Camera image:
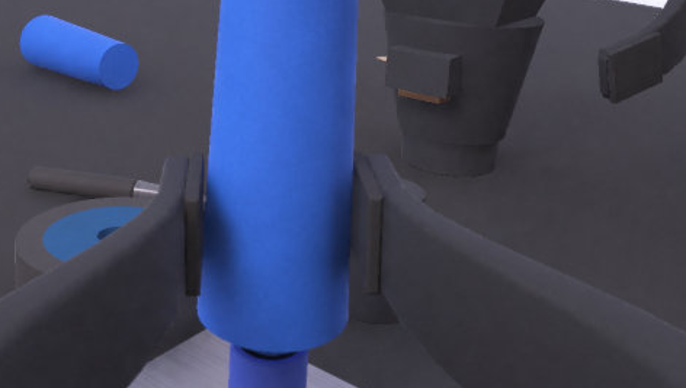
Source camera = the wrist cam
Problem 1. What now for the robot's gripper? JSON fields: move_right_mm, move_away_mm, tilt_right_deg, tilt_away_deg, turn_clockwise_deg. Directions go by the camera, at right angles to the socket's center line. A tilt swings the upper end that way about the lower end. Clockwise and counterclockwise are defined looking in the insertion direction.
{"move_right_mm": -0.2, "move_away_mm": -0.1, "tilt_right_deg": 0, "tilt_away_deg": 0, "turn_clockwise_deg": 0}
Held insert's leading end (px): (270, 341)
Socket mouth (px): (269, 342)
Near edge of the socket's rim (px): (268, 360)
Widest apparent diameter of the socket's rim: 63 px
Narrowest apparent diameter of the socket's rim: 35 px
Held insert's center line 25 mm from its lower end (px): (277, 212)
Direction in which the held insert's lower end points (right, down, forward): [-0.05, 0.98, 0.19]
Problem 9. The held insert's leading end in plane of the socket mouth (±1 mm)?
Yes
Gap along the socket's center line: 0.2 mm
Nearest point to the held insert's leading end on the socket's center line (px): (269, 341)
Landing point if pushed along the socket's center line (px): (270, 341)
